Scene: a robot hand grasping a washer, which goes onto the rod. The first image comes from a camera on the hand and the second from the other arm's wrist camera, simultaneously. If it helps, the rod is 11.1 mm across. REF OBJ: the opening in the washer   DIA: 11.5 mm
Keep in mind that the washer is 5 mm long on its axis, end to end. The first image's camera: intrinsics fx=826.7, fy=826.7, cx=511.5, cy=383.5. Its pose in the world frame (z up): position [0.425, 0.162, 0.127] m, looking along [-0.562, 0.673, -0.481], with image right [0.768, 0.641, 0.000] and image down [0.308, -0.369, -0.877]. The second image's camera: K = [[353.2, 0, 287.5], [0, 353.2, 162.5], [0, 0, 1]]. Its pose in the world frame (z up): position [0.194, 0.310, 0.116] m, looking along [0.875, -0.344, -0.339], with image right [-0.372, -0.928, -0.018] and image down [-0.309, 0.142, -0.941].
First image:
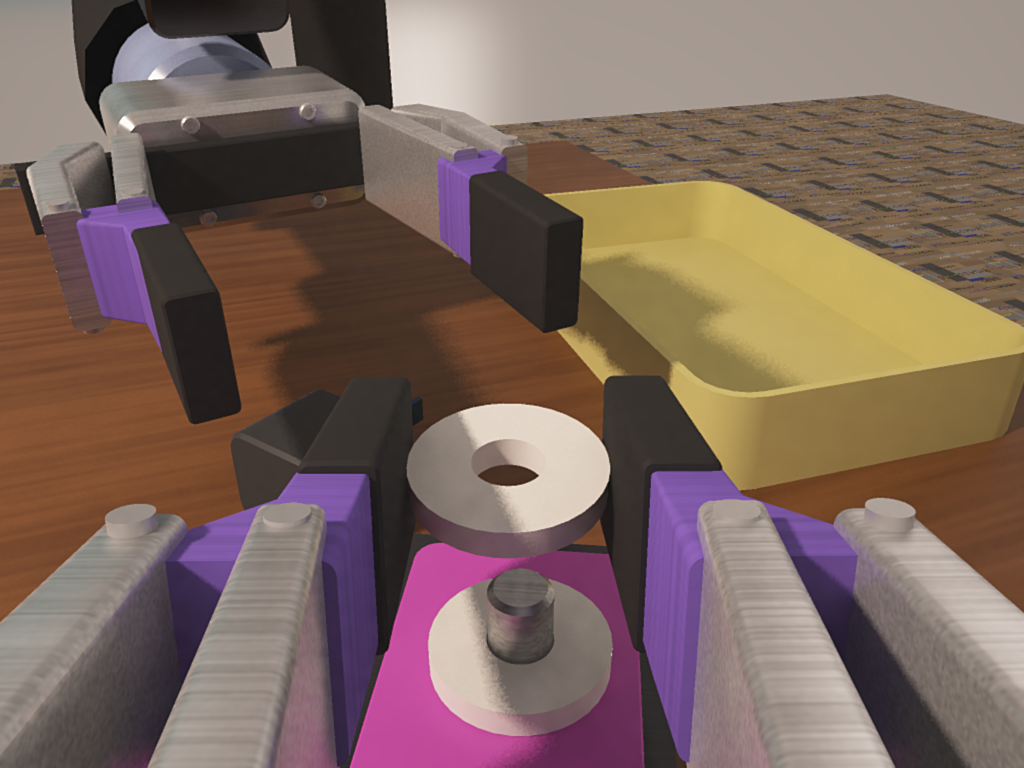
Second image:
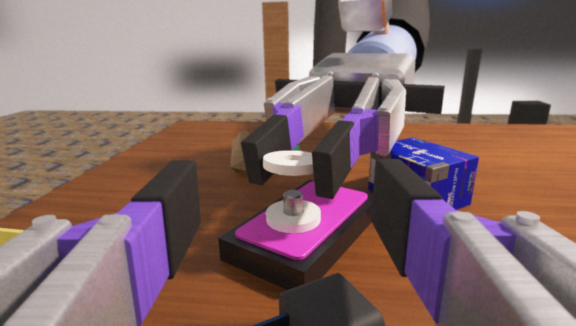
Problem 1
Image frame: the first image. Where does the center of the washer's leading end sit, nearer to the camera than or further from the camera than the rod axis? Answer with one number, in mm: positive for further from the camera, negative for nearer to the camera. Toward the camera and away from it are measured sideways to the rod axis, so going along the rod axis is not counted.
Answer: 3.8
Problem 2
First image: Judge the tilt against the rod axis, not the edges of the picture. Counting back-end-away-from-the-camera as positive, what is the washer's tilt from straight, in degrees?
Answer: -5 degrees
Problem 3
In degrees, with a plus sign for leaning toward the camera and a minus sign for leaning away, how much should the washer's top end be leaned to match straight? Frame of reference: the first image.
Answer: -5°
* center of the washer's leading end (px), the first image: (508, 487)
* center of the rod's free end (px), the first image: (520, 587)
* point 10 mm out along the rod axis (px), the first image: (521, 539)
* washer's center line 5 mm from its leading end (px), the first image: (508, 462)
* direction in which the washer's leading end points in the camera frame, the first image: [0.00, 0.83, 0.55]
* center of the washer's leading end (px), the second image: (292, 167)
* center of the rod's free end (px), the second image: (293, 193)
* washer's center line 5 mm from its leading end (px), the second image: (292, 158)
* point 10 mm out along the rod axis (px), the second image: (292, 176)
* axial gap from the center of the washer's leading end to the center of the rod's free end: 17.1 mm
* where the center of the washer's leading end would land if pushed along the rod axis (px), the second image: (293, 196)
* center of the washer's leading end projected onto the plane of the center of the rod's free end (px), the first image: (508, 571)
